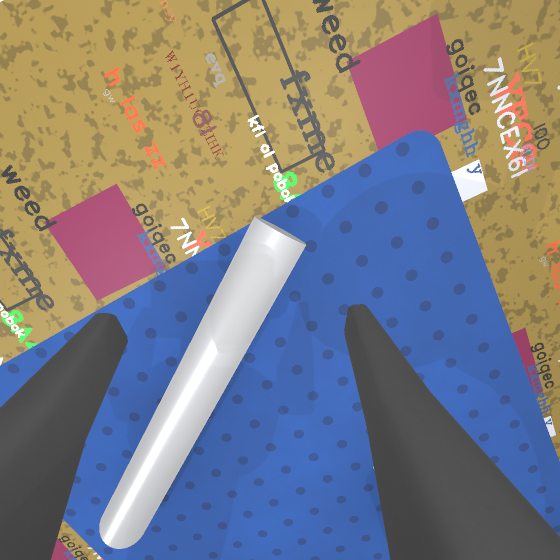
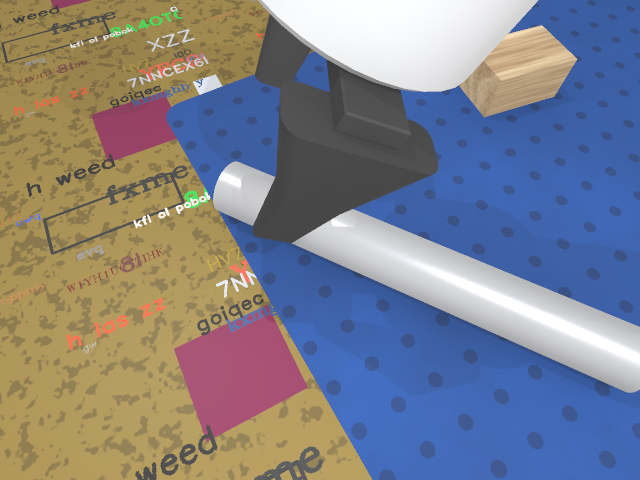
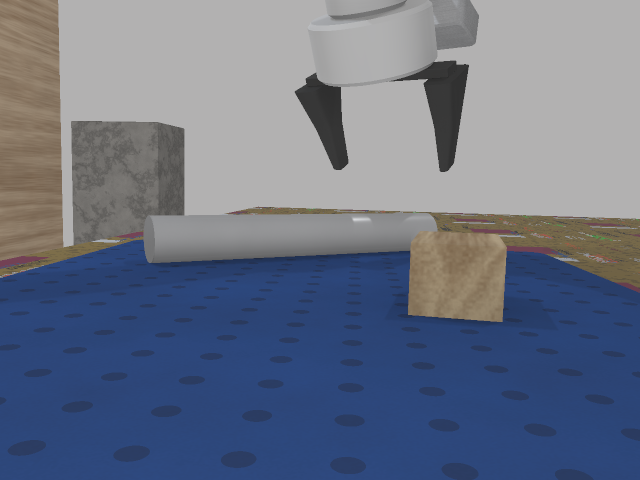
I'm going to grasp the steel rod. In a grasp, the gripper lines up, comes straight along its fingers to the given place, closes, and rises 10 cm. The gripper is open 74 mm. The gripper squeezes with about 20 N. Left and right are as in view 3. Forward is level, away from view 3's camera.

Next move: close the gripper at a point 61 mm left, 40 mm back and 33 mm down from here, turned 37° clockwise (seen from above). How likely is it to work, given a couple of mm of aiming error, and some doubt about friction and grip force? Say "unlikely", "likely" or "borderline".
unlikely
